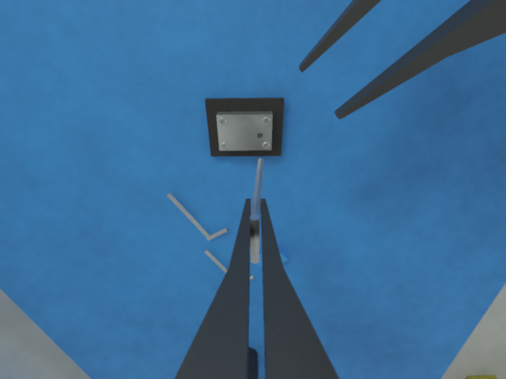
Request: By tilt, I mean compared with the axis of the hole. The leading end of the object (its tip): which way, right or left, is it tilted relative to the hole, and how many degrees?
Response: Right, 4°

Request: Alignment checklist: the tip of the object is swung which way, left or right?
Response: right

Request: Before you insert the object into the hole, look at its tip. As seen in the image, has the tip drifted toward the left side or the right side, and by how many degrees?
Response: The right side, 4 degrees

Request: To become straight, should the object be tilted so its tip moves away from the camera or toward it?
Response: It should be tilted so its tip moves toward the camera.

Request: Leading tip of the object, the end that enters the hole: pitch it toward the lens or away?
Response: Toward the lens

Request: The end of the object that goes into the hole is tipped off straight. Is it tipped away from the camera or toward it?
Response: away

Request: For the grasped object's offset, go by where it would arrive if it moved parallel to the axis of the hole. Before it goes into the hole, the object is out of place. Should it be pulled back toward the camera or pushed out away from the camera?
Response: Pulled back

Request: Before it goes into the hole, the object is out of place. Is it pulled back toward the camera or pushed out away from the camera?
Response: Pushed out

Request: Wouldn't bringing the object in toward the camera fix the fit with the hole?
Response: Yes
